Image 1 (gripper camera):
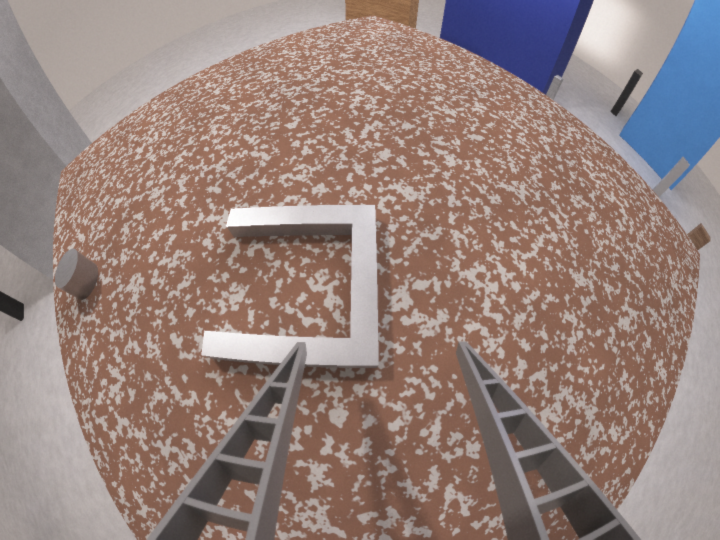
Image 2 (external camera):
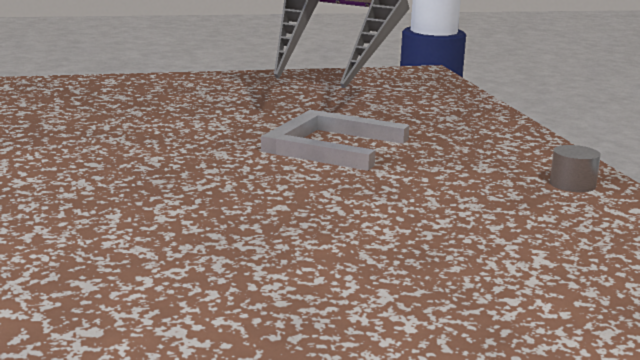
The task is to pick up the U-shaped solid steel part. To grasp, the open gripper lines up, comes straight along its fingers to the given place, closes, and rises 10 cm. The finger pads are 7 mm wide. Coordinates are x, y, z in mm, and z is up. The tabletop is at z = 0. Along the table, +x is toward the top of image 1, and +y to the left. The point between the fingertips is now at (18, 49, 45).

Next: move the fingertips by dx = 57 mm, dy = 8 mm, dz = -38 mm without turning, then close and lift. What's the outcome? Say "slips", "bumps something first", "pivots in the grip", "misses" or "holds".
holds

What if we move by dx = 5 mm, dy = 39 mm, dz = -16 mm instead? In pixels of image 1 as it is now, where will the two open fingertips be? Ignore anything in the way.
(241, 339) and (370, 344)

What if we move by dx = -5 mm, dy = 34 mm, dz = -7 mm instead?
(241, 357) and (383, 363)

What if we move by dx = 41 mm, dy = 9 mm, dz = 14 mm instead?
(288, 251) and (438, 252)
